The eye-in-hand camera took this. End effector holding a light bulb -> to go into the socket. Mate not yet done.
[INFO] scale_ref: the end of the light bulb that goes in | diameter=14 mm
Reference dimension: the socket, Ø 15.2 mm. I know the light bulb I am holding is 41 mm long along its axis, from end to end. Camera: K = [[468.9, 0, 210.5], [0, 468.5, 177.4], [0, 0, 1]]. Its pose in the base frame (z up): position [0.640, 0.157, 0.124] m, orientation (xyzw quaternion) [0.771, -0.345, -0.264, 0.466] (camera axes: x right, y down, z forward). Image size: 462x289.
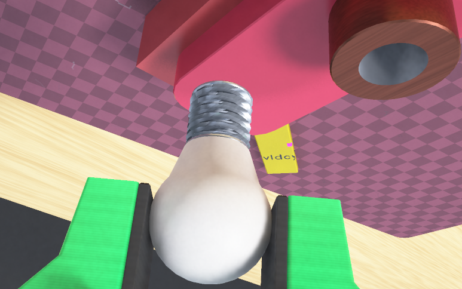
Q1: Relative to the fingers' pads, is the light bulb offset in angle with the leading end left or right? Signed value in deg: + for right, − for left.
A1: 0.0
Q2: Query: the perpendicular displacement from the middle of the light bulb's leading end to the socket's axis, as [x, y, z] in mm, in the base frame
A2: [23.6, -31.0, 0.0]
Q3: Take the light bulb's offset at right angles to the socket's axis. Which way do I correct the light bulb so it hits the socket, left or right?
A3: right
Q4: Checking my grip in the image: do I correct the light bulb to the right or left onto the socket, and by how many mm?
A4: Right, 38 mm
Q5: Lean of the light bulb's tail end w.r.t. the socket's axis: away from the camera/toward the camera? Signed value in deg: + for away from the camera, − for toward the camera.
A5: 0.0
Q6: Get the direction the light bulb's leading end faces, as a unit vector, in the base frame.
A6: [0.00, 0.00, -1.00]
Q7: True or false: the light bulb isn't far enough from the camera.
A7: True
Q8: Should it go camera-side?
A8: No.
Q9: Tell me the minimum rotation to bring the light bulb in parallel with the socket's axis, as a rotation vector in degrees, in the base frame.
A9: [0, 0, 0]
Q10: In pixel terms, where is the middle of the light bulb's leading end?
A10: (221, 97)
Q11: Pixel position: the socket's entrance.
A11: (392, 65)
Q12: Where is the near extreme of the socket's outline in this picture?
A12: (398, 43)
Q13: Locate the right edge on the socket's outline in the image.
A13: (427, 63)
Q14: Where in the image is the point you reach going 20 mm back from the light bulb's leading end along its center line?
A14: (214, 179)
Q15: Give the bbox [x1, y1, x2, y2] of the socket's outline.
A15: [358, 43, 428, 85]
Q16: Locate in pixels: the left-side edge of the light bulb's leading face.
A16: (192, 99)
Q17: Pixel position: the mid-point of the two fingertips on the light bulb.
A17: (211, 207)
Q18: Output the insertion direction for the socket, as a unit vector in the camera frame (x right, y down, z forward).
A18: [0.08, -0.90, 0.43]
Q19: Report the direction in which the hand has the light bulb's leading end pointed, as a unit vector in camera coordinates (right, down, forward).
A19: [0.08, -0.90, 0.43]
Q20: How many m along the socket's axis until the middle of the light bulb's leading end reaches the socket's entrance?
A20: 0.013 m
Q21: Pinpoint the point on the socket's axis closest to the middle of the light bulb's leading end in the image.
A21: (397, 112)
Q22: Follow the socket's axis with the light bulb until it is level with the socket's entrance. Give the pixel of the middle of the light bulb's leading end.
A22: (226, 51)
